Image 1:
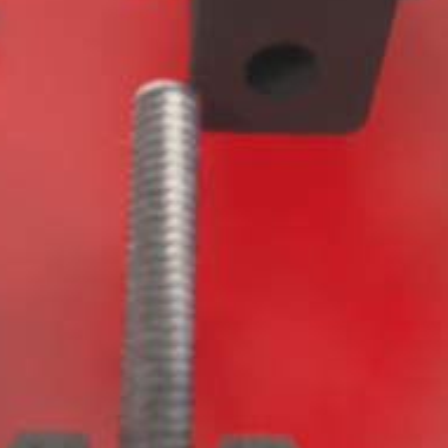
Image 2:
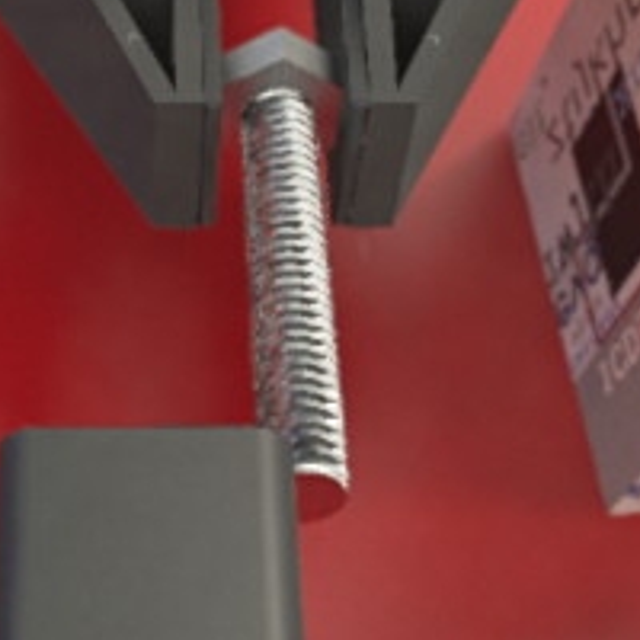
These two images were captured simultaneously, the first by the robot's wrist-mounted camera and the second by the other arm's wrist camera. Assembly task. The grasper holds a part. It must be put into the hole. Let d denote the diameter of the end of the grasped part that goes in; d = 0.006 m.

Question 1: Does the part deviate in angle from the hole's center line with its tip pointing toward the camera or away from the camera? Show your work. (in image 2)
Tip at (304, 497)
30 mm back along its center line: (282, 180)
If it were straight, that would be at (281, 150)
The difference has a component of 28.1 px away from the camera
At about 9.94 px/mm, that's 28.1 / 9.94 = 2.8 mm
Its rear end leans asin(2.8 / 30) = 5° that way, so its tip points toward the camera
Final answer: Toward
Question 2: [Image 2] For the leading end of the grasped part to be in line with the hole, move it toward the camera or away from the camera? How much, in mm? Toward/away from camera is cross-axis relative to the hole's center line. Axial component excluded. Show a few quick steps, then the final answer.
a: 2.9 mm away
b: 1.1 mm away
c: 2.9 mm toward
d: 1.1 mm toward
Image 2: tip at (304, 497), hole at (149, 539)
Image 1: tip at (166, 100), hole at (281, 71)
Let g be the gap along the axis, d the offset away from image 2's camera, and s the offset to the right in image 2
s ≈ 9.9 mm
In image 2 it looks 2.6 mm out along the axis: 0.86 g - 0.51 d + 0.03 s = 2.6
In image 1 it looks 1.6 mm out along the axis: 0.71 g + 0.69 d - 0.15 s = 1.6
Solving: g = 3.3 mm, d = 1.1 mm
Final answer: d
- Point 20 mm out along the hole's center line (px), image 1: (289, 259)
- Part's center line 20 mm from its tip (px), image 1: (159, 306)
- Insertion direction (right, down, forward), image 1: [0.02, -0.89, 0.46]
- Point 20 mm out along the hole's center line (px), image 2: (146, 289)
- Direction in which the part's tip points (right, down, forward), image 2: [0.00, 0.84, -0.54]
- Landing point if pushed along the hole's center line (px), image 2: (307, 542)
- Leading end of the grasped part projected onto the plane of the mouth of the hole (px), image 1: (167, 72)
